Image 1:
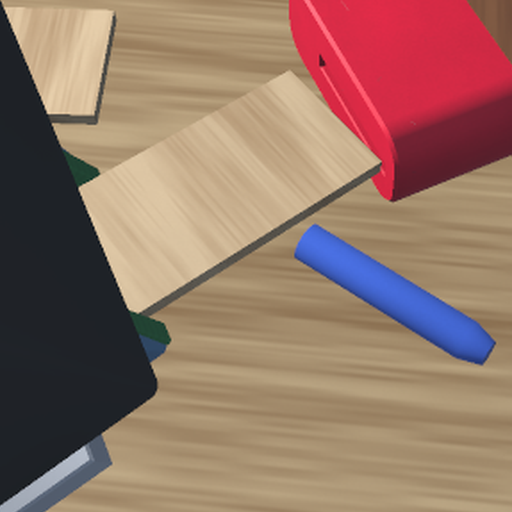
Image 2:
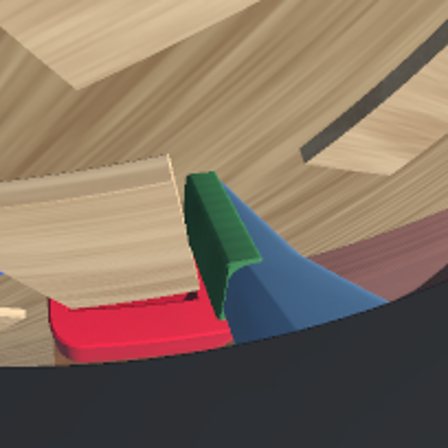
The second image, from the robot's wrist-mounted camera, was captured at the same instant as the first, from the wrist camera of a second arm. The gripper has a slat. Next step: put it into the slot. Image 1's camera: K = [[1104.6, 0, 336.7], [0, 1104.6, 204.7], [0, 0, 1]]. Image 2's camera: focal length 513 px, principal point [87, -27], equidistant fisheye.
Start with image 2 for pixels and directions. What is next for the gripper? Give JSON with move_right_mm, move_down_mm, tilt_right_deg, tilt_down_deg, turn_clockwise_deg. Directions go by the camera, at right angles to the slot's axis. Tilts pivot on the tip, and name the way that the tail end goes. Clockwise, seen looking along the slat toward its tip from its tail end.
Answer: {"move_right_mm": 0.0, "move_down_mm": 0.0, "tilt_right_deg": 13, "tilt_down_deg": -5, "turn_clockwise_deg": 1}
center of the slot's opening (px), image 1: [351, 113]
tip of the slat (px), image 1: [334, 119]
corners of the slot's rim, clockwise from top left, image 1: [320, 55], [384, 163], [383, 174], [320, 67]
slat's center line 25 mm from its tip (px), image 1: [258, 164]
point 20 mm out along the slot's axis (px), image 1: [281, 139]
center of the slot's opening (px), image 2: [132, 298]
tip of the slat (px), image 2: [134, 294]
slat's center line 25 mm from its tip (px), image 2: [119, 279]
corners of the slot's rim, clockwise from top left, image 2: [67, 294], [194, 283], [196, 298], [68, 309]
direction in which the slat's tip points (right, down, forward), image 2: [0.23, 0.69, 0.69]
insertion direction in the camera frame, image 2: [0.00, 0.77, 0.64]
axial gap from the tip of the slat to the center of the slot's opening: 4.8 mm
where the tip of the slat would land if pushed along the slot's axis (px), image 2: [132, 298]
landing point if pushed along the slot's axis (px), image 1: [351, 113]
